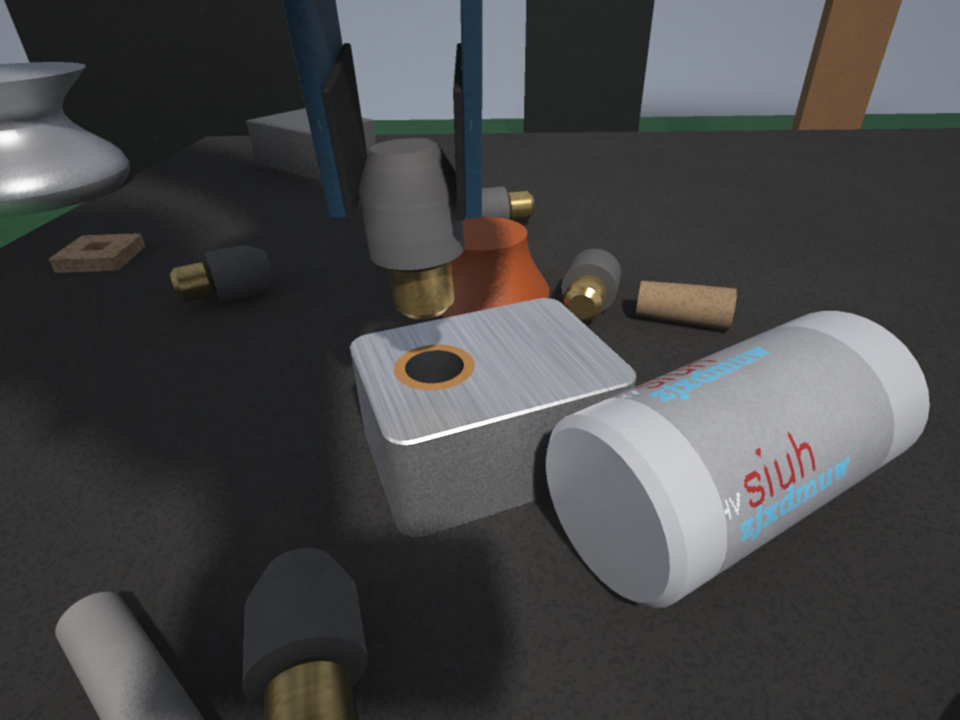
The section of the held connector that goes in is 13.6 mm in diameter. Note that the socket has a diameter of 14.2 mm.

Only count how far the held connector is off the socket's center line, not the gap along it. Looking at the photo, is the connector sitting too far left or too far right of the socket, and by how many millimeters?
Too far left, 1.1 mm

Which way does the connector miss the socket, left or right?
left

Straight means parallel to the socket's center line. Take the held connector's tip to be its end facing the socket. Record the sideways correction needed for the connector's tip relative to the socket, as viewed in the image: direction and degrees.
Left, 2°

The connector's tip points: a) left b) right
b

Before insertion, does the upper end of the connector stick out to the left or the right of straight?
left
